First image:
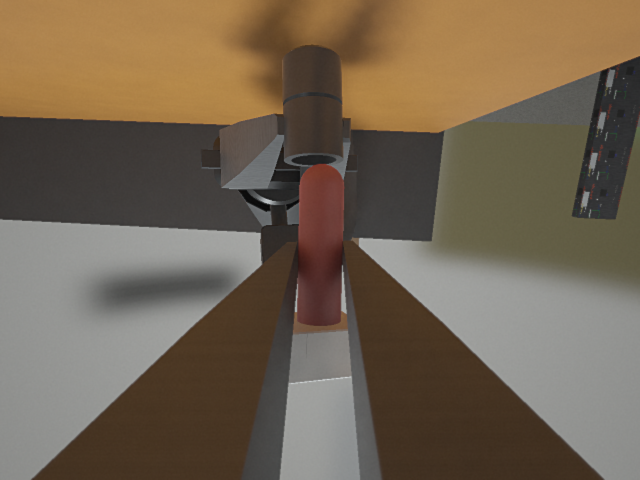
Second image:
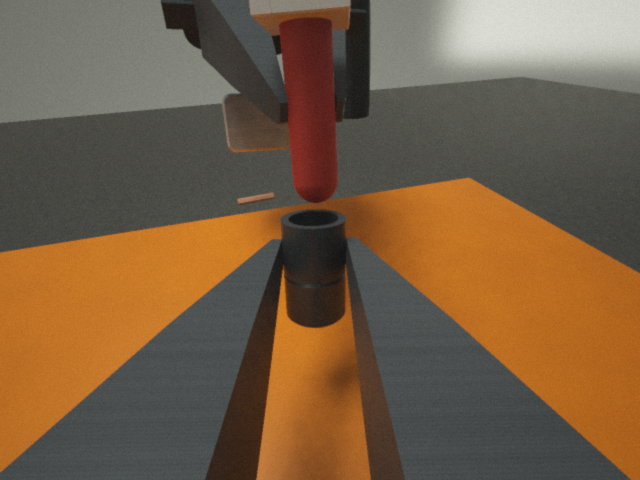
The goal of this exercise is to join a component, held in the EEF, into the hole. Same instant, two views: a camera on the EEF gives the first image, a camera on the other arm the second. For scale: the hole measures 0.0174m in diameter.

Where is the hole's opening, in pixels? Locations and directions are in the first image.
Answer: [313, 160]
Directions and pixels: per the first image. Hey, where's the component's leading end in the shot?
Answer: [322, 164]
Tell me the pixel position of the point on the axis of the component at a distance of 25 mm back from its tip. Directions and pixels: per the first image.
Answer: [320, 234]
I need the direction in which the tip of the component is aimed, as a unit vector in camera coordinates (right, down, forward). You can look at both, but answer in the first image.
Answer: [0.02, -1.00, -0.02]
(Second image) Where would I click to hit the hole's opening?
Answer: [313, 218]
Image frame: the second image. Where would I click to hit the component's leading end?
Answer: [316, 201]
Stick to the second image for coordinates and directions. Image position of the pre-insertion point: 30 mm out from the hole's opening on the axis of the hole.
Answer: [310, 127]
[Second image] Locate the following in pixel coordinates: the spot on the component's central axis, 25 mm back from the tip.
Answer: [312, 131]
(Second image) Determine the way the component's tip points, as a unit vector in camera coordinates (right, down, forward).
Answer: [0.06, 0.92, 0.38]
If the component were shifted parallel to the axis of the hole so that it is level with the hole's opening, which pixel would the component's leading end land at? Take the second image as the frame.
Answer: [317, 210]
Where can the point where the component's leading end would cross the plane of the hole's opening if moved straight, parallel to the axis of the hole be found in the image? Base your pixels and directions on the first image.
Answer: [322, 154]
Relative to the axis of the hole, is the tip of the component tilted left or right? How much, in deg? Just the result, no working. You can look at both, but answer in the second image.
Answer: 2 degrees right
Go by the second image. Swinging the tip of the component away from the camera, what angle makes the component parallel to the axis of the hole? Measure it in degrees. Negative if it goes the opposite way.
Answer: -1
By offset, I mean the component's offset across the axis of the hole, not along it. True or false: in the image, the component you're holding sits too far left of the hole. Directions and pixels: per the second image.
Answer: False
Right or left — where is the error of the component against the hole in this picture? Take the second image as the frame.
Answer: Right
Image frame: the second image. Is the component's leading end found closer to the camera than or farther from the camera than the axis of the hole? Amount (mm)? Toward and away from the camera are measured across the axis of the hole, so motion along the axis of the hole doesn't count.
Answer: 8.9 mm farther
